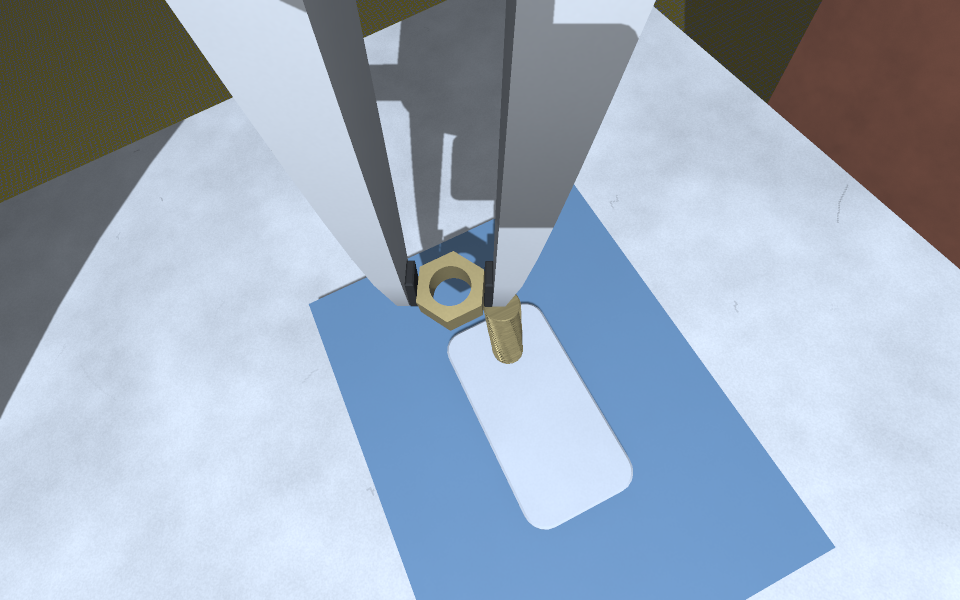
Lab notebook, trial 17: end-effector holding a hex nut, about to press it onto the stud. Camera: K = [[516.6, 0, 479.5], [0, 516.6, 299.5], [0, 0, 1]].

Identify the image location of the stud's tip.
[501, 304]
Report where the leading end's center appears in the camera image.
[453, 296]
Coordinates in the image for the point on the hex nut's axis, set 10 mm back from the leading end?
[450, 286]
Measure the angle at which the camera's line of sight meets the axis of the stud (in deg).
25
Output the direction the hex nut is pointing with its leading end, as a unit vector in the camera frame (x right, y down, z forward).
[0.04, 0.31, 0.95]
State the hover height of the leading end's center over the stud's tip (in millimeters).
3
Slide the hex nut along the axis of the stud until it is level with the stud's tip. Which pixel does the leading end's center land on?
[454, 300]
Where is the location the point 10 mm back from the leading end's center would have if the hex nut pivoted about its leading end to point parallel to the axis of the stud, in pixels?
[448, 282]
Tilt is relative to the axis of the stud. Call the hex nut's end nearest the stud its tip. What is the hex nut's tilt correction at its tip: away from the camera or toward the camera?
The tip needs 8° toward the camera.
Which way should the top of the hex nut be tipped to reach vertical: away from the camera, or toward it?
away
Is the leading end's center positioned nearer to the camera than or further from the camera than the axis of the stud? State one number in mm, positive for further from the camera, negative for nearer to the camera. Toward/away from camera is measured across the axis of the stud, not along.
5
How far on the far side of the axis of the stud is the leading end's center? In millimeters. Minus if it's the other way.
5
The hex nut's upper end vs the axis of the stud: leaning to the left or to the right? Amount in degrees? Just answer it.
1° right
